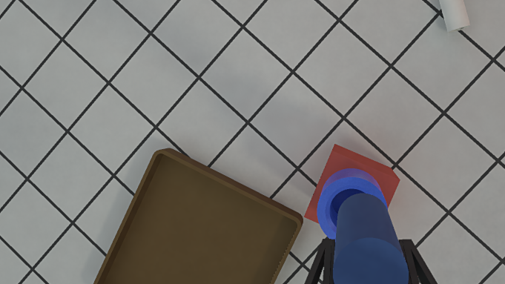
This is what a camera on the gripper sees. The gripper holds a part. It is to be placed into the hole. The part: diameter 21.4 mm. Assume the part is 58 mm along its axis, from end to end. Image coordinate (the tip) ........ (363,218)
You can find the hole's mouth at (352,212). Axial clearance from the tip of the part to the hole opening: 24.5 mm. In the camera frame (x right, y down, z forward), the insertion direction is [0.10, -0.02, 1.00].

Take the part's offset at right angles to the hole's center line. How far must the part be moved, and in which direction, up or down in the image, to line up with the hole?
3.1 mm down
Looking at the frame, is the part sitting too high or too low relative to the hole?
Too high
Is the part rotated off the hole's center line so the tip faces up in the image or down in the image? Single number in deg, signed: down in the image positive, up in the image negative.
-1.7
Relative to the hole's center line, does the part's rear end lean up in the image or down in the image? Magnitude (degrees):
Down, 1.7°
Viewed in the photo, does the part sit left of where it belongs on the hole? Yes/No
No
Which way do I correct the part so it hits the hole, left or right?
left
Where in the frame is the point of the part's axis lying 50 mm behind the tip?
(369,263)
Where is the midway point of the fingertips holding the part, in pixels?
(366,245)
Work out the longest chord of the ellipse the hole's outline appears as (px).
46 px
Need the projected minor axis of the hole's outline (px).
45 px
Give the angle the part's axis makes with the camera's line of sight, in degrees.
15.6°
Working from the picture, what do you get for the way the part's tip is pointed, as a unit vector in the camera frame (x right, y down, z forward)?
[0.10, -0.05, 0.99]
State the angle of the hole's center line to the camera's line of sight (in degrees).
13.0°
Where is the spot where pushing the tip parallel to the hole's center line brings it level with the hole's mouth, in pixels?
(361,205)
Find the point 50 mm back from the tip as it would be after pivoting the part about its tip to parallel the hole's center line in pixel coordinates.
(369,258)
